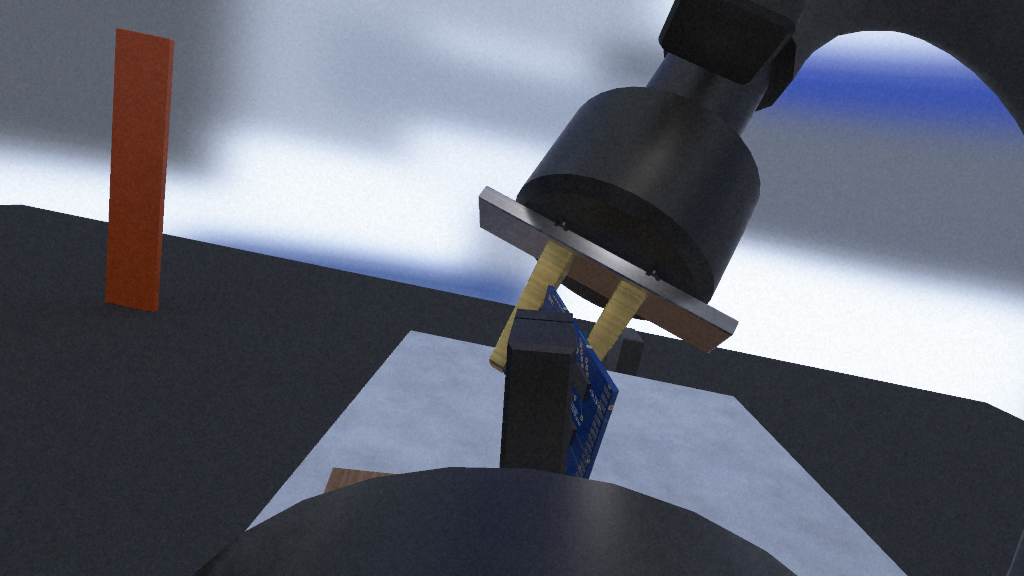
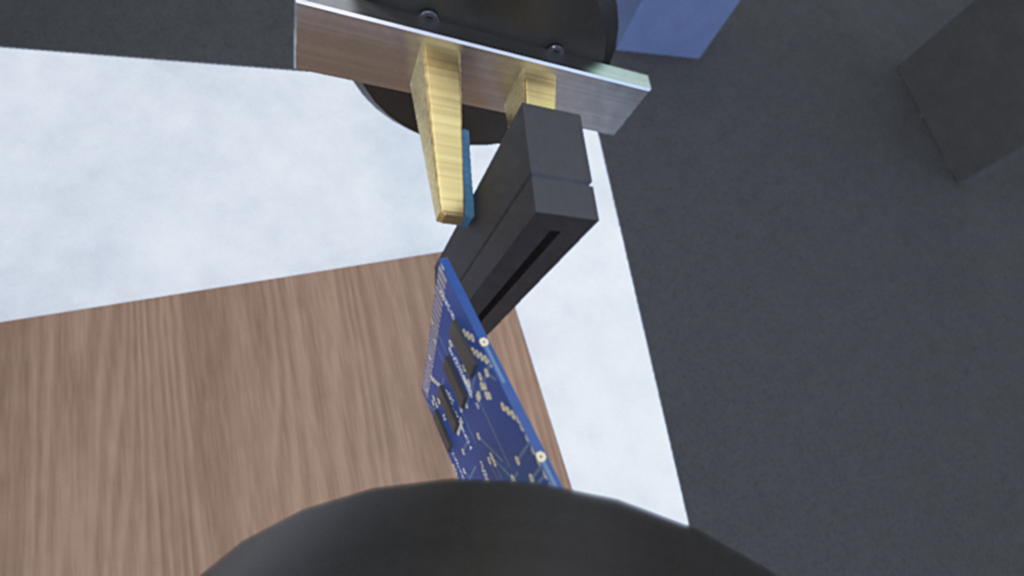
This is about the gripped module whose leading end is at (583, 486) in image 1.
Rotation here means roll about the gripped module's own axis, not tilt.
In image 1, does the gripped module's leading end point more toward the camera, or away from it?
Toward
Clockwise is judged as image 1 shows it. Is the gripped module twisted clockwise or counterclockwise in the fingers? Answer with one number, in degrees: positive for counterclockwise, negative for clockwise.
14
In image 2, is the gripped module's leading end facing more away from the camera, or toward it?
Away
